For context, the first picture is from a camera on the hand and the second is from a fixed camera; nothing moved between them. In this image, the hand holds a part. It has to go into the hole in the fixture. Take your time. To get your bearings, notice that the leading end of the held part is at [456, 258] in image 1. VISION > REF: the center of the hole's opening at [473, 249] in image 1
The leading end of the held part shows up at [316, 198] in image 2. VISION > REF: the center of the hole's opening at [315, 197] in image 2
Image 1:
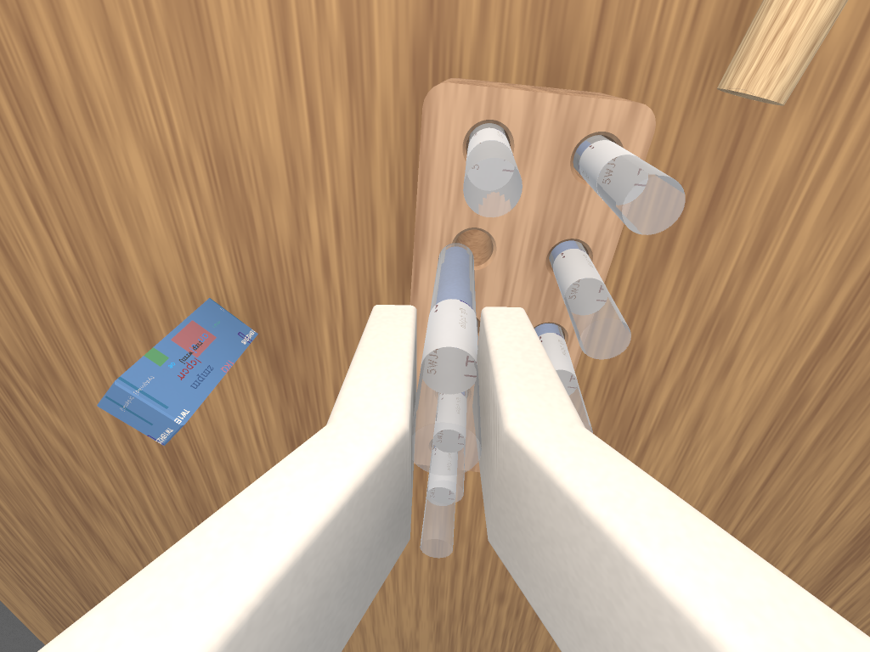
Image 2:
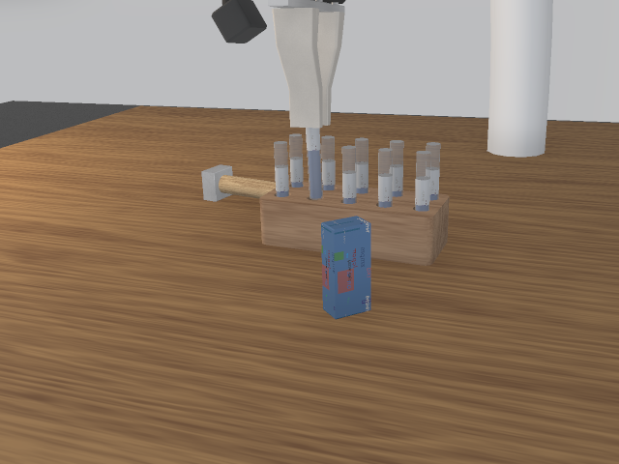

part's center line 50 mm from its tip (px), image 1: [450, 357]
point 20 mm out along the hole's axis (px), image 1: [472, 280]
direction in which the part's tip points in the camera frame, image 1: [0.06, -0.49, 0.87]
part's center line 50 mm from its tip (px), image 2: [312, 130]
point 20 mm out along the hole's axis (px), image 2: [314, 171]
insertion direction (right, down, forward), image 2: [0.03, 0.94, 0.34]
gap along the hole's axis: 1 mm
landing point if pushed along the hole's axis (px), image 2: [316, 200]
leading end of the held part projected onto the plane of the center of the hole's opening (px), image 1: [456, 256]
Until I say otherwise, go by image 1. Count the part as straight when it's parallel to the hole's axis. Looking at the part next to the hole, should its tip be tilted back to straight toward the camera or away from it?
Its tip should be tilted back toward the camera.
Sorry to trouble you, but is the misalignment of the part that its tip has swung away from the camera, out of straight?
Yes
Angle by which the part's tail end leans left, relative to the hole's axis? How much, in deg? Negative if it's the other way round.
-1
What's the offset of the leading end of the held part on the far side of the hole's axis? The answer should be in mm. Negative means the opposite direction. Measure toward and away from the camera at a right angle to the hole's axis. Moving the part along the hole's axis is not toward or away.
3
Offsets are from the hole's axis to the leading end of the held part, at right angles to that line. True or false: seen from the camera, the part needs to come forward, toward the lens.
True
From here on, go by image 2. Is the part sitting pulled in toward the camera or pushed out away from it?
Pulled in toward the camera, 5 mm.
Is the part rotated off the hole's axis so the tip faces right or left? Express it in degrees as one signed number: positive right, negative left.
2
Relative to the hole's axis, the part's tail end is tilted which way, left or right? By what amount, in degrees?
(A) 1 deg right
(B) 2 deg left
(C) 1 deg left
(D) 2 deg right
B
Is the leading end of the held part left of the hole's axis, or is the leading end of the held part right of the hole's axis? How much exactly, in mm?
right, 1 mm
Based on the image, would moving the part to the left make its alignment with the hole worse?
No
